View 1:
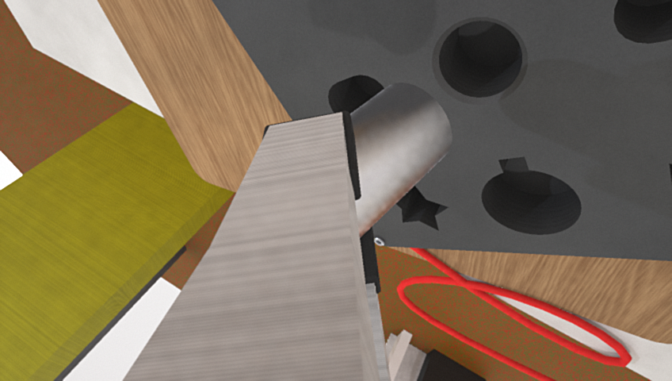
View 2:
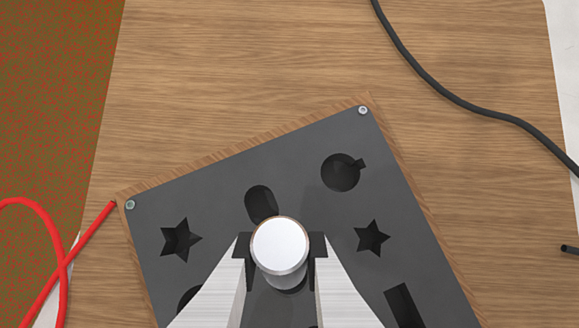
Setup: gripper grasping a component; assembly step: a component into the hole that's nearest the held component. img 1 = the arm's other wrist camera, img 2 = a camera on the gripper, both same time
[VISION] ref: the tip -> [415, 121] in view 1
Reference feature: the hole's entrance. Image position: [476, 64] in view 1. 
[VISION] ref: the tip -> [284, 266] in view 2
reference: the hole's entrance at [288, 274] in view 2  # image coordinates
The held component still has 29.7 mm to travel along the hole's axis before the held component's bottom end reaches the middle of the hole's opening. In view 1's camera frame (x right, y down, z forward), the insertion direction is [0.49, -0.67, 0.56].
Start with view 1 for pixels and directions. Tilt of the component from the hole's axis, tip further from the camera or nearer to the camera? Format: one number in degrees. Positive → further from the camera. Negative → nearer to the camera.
-8
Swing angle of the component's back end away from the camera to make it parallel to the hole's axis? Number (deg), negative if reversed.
-8
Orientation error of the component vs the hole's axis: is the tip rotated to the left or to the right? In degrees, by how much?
14° right
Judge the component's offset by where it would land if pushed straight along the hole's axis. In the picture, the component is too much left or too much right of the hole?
Too much left
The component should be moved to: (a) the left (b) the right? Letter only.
b
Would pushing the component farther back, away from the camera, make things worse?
Yes
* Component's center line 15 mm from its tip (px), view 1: [378, 152]
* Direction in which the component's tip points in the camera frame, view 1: [0.70, -0.59, 0.41]
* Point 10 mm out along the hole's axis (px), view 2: [288, 276]
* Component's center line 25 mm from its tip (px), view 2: [282, 256]
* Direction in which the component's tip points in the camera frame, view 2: [0.03, 0.47, 0.88]
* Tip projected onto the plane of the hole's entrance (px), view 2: [285, 261]
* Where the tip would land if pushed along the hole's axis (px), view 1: [450, 68]
